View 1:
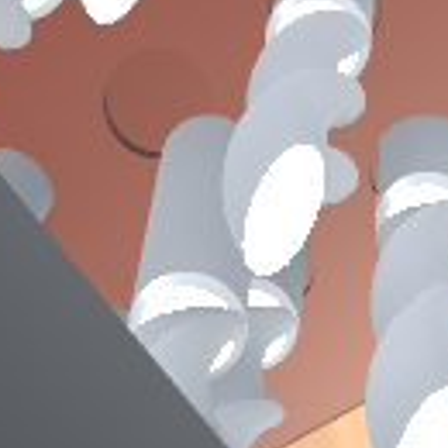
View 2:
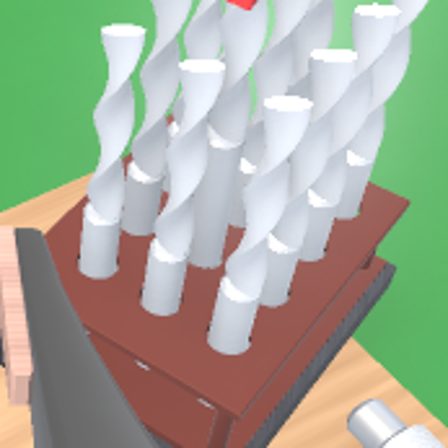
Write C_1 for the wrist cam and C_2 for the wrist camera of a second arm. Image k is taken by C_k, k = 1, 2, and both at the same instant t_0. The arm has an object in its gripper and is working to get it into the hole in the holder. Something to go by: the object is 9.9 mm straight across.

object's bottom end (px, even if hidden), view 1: (210, 159)
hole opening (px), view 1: (158, 104)
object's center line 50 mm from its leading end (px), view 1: (185, 346)
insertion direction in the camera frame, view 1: [0.08, -0.39, 0.92]
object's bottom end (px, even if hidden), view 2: (202, 255)
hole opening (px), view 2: (201, 254)
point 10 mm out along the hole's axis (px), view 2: (206, 229)
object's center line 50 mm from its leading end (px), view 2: (226, 121)
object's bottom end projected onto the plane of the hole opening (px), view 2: (198, 273)
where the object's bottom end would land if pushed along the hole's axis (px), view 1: (216, 142)
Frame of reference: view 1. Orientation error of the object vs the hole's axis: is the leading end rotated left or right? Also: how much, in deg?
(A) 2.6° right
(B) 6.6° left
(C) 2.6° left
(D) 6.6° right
C
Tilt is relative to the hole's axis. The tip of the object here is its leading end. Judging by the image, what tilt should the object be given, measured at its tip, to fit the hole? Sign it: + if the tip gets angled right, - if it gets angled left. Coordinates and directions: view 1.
2.6°
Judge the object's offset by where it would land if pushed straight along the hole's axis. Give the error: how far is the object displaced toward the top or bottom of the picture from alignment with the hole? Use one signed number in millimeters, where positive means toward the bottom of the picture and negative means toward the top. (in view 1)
+4 mm
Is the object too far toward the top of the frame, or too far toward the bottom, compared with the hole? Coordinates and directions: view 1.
Too far toward the bottom
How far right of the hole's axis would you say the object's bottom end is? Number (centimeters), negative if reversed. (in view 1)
0.6
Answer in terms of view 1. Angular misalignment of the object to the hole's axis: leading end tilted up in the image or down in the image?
up
